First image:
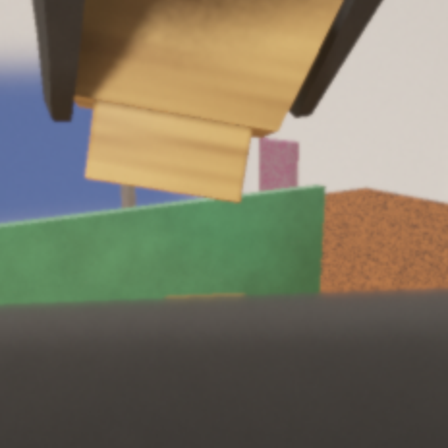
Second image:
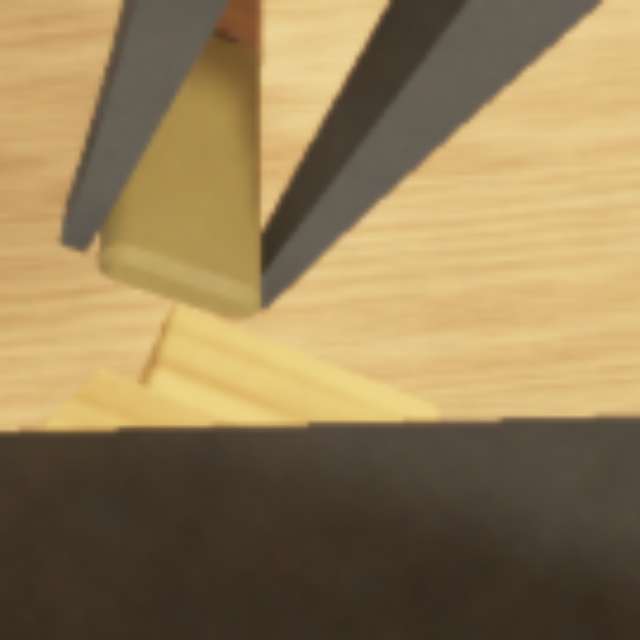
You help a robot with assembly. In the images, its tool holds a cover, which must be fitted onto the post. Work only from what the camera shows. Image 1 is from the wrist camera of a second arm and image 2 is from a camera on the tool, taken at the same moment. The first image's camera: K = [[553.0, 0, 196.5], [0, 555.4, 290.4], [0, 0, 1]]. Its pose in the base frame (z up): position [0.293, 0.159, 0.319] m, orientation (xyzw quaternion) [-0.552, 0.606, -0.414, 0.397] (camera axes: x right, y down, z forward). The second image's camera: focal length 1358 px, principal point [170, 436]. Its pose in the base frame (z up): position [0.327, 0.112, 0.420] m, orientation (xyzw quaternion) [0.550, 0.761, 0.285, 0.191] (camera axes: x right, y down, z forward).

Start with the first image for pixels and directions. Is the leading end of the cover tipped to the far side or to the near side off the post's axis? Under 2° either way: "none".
none
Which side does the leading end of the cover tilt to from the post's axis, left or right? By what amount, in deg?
Left, 11°
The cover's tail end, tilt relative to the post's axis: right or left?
Right
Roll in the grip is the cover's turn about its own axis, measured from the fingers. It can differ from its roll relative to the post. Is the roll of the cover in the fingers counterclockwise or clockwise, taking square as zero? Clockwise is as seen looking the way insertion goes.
Clockwise
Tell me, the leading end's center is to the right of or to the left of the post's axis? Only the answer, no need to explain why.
Left
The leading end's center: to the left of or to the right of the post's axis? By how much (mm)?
Left, 9 mm
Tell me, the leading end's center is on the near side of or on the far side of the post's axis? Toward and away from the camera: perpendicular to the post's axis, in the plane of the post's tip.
Near side
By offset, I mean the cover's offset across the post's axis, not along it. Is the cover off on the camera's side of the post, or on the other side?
the camera's side
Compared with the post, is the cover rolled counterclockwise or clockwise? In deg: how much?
Counterclockwise, 5°
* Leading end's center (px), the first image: [163, 190]
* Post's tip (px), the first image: [205, 295]
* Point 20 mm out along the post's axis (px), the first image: [202, 213]
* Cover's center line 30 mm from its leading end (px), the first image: [184, 45]
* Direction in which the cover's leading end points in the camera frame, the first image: [-0.16, 0.97, 0.17]
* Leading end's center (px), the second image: [282, 399]
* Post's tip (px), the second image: [180, 292]
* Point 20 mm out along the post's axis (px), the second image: [174, 407]
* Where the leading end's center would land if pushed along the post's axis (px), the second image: [279, 247]
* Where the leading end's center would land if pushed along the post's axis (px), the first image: [168, 306]
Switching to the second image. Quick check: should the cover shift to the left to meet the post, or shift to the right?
It should shift to the left.
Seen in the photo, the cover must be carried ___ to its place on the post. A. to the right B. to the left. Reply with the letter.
B
